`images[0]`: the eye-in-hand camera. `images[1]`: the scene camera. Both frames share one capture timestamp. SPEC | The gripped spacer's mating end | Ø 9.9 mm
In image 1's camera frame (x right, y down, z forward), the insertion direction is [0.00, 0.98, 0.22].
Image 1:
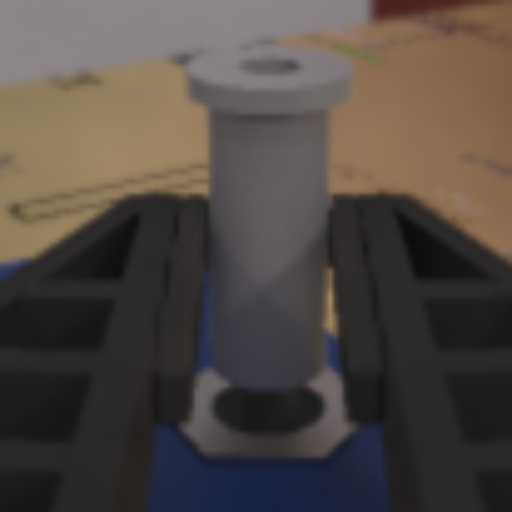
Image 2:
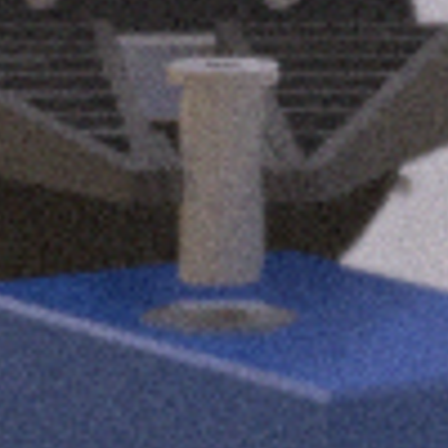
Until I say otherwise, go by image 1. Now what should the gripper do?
It's lined up and straight, so push it straight in.
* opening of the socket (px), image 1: (268, 406)
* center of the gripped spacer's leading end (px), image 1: (267, 362)
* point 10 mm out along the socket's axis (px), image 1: (267, 304)
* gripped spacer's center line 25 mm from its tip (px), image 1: (269, 84)
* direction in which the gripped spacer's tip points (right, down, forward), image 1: [0.00, 0.98, 0.22]
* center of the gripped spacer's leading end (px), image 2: (220, 278)
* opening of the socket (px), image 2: (219, 313)
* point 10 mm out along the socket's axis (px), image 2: (221, 233)
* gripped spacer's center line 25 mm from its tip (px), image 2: (223, 77)
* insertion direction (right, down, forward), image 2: [-0.02, 1.00, 0.04]
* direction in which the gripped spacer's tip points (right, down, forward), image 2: [-0.02, 1.00, 0.04]
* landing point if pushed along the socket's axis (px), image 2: (219, 313)
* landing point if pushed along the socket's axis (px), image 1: (267, 406)
